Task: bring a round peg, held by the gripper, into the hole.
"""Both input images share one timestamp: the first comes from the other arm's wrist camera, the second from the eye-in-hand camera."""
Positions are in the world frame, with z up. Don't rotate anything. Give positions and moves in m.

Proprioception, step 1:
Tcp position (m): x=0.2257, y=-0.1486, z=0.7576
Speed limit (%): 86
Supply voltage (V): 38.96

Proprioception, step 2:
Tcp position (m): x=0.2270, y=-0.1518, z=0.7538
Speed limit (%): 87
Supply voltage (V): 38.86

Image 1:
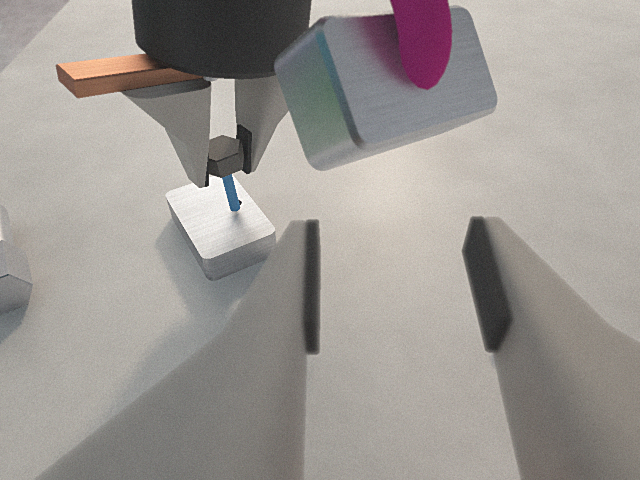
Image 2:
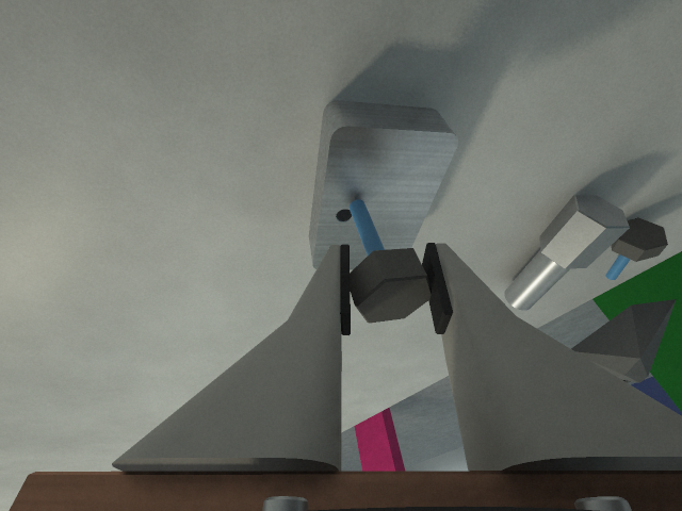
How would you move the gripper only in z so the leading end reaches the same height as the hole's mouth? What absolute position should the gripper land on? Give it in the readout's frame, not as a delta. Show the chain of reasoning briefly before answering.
Now at x=0.2270, y=-0.1518, z=0.7538
Move by x=0.0000, y=0.0000, z=-0.0017
x: 0.2270 + 0.0000 = 0.2270
y: -0.1518 + 0.0000 = -0.1518
z: 0.7538 - 0.0017 = 0.7521
Answer: x=0.2270, y=-0.1518, z=0.7521
